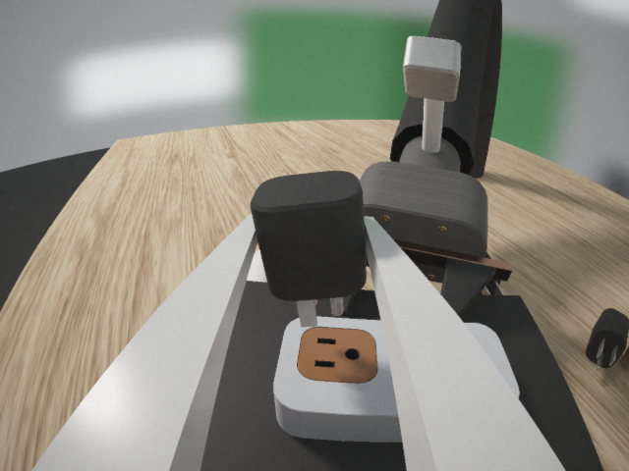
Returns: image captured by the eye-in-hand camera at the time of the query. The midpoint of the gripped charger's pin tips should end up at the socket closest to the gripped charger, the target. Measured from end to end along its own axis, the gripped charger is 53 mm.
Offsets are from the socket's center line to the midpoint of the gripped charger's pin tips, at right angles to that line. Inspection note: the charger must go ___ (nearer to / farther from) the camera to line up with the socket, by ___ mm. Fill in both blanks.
Nearer to, 5.4 mm
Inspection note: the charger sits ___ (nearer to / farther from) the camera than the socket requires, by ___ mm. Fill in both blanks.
Farther from, 5.4 mm
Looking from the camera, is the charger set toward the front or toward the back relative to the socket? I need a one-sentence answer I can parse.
It is set toward the back.
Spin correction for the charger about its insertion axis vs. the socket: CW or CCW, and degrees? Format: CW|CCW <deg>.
CW 4.4
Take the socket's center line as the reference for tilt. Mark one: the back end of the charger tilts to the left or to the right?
left
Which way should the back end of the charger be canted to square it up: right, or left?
It should be canted right.
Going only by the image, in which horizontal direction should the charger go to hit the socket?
Rightward
